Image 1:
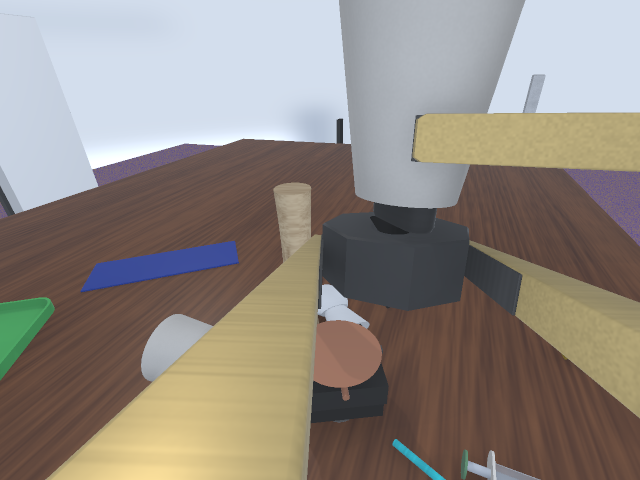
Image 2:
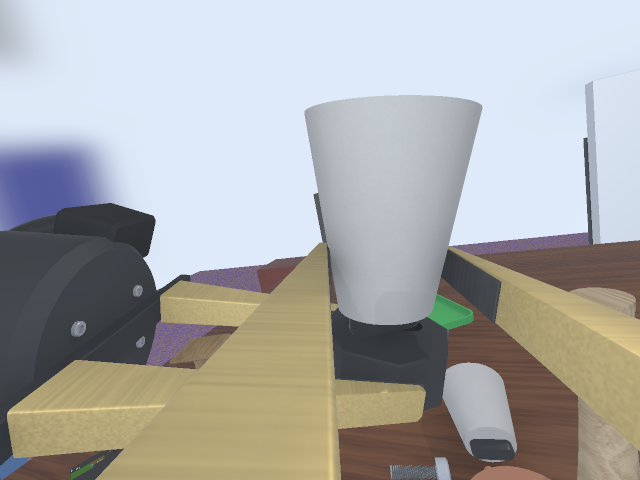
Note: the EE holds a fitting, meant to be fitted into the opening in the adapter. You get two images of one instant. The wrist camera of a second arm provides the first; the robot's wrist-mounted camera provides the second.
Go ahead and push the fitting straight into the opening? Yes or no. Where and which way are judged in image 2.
No. Tilt the fitting's back end 2.4° to the right, pivoting on its tip. Turn it 20.4° clockwise, as seen from its back end. Move the fitting 0.4 cm further from the camera. Then slide it straight in.
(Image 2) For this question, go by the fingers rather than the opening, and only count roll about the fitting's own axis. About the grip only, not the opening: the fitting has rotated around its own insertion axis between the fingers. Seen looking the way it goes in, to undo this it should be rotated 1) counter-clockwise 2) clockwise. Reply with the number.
2
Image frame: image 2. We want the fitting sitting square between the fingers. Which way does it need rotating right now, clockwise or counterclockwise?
It needs rotating clockwise, by 20.4°.
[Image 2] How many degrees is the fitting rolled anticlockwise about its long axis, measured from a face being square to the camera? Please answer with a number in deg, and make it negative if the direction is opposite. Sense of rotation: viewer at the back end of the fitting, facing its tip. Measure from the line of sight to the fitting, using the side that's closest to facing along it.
32.0
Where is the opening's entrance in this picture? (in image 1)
(387, 223)
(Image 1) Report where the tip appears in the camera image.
(400, 221)
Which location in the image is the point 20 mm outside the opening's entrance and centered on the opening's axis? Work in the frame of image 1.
(392, 164)
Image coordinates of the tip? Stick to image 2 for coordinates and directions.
(384, 326)
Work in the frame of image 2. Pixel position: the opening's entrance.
(385, 324)
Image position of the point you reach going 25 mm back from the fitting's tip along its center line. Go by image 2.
(386, 263)
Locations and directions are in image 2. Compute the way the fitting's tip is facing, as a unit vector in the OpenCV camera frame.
[0.01, 0.98, 0.21]
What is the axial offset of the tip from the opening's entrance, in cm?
0.1 cm
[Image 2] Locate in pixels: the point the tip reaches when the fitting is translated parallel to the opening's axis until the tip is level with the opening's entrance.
(384, 329)
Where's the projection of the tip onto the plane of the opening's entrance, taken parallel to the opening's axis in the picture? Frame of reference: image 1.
(400, 224)
